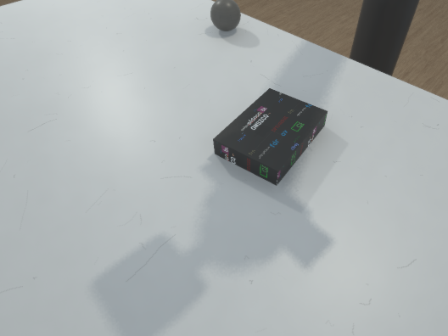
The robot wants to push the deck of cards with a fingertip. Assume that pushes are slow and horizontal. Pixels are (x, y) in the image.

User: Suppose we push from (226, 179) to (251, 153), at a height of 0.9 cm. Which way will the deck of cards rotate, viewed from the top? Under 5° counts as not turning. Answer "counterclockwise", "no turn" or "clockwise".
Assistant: no turn
